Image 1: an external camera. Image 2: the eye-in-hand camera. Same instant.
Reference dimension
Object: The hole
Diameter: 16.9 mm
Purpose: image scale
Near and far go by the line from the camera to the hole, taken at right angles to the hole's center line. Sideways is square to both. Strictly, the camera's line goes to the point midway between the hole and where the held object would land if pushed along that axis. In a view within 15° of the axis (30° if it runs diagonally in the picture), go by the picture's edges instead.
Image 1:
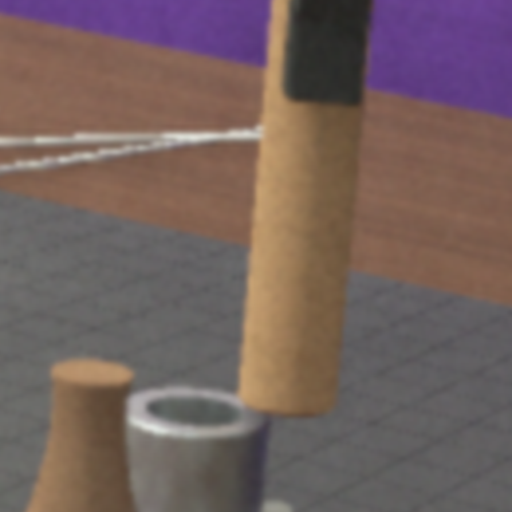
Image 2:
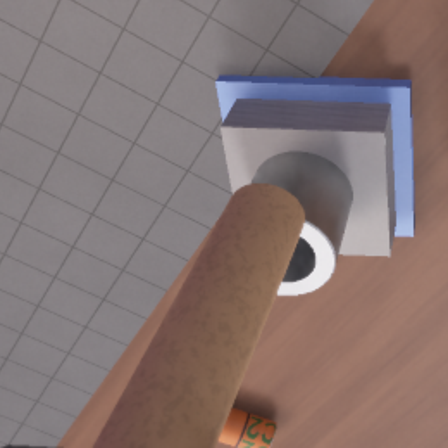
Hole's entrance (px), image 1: x=195, y=411
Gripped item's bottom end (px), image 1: x=286, y=405
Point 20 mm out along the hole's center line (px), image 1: x=204, y=297
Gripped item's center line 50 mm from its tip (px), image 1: x=313, y=113
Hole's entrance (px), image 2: x=279, y=256
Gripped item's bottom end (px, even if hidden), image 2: x=268, y=210
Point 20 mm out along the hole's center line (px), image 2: x=252, y=330
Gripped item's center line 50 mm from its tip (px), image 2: x=161, y=436
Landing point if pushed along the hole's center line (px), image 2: x=270, y=204
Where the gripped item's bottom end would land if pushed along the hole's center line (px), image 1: x=286, y=415

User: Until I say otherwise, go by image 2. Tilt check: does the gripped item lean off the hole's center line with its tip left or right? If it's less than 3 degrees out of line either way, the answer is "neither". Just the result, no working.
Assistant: neither

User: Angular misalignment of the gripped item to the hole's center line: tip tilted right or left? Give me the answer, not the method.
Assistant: Right

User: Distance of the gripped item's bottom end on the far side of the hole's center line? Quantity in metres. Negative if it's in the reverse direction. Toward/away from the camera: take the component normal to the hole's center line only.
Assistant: -0.0142

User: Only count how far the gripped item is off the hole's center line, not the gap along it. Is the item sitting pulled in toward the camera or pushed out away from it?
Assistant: Pulled in toward the camera, 14.2 mm.

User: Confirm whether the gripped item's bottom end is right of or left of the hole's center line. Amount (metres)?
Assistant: Left, 0.0059 m

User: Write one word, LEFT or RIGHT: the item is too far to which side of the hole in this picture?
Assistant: LEFT
